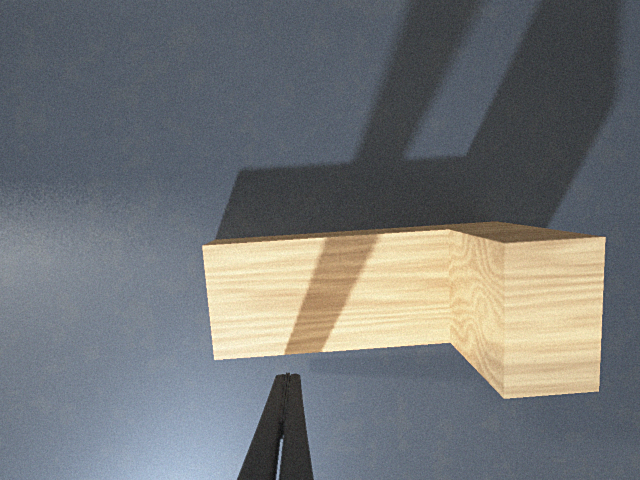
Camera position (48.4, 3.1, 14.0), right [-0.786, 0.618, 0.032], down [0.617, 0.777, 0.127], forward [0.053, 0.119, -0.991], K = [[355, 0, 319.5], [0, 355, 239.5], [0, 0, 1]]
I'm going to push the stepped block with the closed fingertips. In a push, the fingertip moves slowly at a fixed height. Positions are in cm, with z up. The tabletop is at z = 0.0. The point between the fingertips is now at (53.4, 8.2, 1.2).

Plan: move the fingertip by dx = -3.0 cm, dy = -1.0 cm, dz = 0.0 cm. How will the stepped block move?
It slides, and turns clockwise by about 15° (seen from above).
